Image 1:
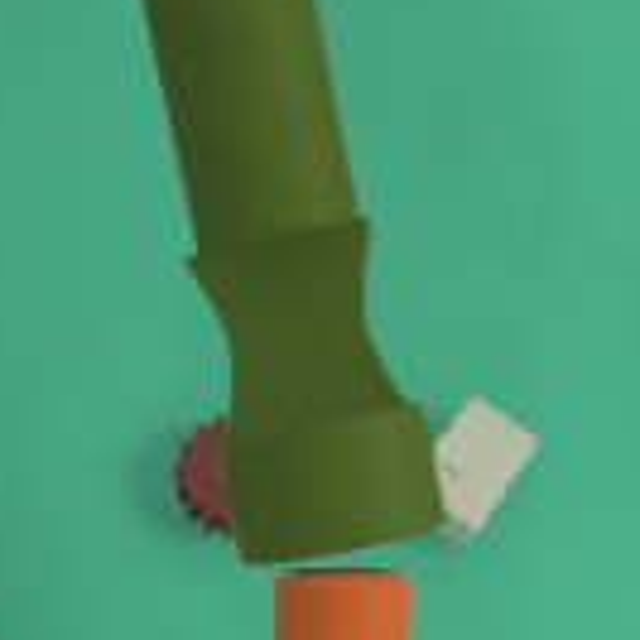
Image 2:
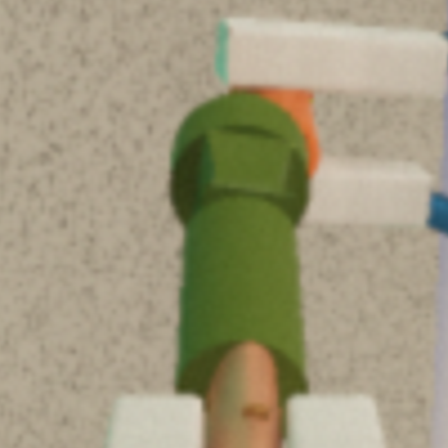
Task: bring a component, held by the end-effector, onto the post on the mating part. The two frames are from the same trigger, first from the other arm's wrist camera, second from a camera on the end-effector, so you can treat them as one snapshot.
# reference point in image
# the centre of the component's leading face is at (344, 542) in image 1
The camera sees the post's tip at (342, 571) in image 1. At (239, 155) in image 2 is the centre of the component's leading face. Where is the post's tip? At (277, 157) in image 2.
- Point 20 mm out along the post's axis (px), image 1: (345, 341)

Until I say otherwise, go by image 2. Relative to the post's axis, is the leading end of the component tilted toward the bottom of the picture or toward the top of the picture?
Up

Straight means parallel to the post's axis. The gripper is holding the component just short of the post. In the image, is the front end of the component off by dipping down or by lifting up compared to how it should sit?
up
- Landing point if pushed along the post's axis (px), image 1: (344, 567)
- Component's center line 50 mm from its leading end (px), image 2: (241, 342)
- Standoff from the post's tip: 2.2 mm

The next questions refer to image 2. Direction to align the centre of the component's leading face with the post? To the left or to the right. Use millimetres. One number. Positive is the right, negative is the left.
5.4
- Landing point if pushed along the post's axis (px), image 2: (239, 152)
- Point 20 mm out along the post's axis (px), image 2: (280, 190)

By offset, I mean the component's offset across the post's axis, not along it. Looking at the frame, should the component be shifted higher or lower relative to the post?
Lower

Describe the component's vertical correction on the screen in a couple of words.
Move it down

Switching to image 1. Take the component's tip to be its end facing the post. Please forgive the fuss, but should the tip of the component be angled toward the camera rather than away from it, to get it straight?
Yes

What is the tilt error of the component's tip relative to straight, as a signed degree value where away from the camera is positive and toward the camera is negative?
+2°
